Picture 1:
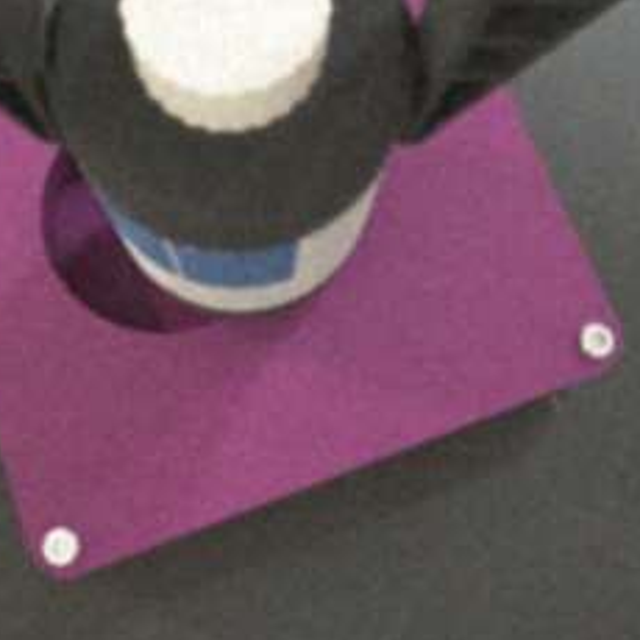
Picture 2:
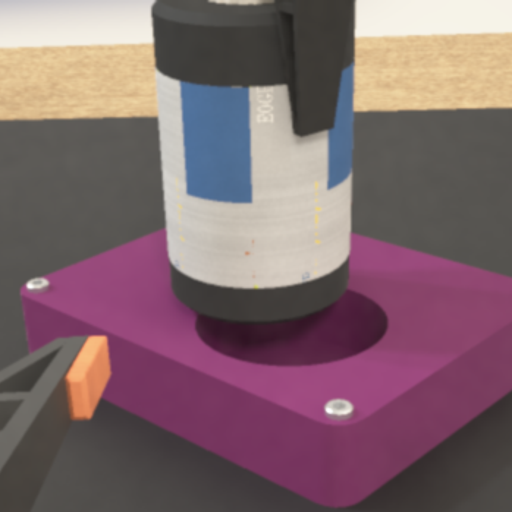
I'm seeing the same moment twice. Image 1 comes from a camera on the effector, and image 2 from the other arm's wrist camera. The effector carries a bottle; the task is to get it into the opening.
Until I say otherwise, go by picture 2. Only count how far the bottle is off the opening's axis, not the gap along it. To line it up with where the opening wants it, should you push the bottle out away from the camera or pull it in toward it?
Pull in

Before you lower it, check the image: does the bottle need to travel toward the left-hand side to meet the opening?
No

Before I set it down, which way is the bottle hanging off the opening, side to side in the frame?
Left

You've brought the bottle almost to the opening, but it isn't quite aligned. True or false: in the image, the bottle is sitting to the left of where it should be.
True

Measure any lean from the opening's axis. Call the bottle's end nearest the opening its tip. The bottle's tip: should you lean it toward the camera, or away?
toward

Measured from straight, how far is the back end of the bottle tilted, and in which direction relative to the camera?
2°, toward the camera
